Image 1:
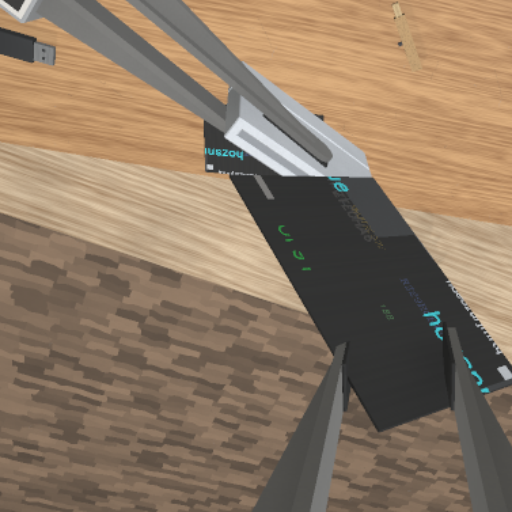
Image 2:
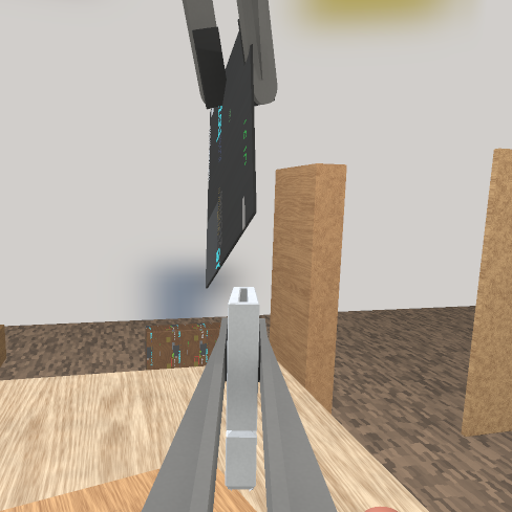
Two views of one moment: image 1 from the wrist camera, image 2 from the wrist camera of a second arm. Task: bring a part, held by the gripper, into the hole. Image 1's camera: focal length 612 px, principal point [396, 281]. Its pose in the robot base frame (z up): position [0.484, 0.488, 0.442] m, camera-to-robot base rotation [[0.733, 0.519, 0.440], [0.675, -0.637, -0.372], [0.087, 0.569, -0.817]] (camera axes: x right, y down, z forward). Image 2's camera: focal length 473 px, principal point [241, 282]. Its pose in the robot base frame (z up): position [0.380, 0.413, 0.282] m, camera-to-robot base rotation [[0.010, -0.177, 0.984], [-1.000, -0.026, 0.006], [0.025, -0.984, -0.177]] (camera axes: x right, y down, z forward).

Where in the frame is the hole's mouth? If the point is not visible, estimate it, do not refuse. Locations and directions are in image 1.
[309, 180]
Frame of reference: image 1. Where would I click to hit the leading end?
[307, 176]
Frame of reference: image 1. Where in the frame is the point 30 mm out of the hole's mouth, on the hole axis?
[316, 230]
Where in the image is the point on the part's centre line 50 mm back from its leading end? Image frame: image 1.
[387, 296]
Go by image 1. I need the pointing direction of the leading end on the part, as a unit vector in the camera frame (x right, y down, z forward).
[-0.51, -0.74, 0.44]
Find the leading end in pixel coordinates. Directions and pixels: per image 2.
[227, 256]
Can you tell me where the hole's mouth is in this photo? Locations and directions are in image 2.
[244, 293]
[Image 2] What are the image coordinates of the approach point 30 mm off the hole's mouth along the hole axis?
[245, 203]
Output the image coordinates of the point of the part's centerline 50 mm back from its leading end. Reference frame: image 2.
[227, 134]
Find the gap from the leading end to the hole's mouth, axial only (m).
0.012 m
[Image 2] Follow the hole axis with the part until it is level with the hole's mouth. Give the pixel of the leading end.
[226, 294]
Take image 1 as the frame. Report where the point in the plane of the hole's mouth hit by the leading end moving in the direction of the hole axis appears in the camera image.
[305, 158]
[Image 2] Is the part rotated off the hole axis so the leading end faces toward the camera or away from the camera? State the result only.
toward
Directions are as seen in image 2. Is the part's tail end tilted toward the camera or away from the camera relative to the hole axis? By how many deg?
away, 28 deg
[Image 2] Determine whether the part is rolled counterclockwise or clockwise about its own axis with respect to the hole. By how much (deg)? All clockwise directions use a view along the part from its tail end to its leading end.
counterclockwise, 18 deg
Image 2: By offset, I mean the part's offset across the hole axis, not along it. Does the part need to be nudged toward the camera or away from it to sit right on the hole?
Away from it
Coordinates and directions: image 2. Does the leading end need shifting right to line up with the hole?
yes
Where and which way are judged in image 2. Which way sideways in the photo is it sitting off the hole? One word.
left
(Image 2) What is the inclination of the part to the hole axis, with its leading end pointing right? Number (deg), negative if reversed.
1
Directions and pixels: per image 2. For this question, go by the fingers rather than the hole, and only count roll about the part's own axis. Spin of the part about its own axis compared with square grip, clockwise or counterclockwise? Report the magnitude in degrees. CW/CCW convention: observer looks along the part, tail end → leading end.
clockwise, 33 deg
